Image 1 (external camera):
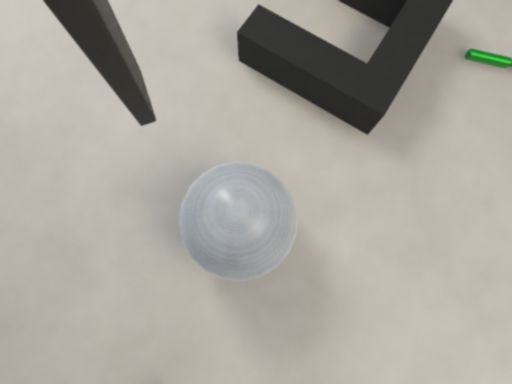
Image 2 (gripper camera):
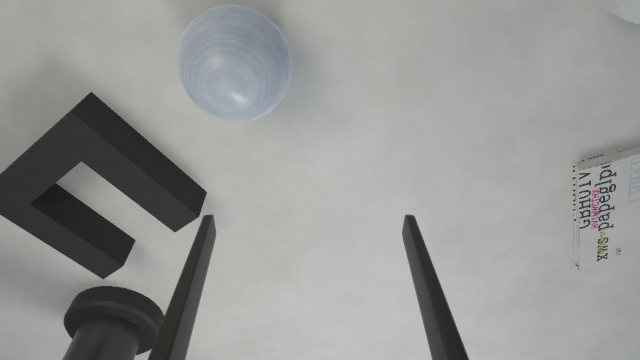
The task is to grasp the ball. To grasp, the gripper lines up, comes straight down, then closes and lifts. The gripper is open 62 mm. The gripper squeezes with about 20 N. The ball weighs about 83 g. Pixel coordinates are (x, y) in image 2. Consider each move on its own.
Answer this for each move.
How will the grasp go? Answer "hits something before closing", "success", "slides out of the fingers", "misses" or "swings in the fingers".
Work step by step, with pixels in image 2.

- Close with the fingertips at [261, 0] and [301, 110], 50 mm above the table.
Way in: clear.
The fingers overlap it by 2 mm from their tips.
They meet a corner or a slope.
That's too steep for friction to hold.
Answer: slides out of the fingers

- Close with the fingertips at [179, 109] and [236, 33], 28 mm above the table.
Way in: a finger hits the ball at [234, 57].
Answer: hits something before closing
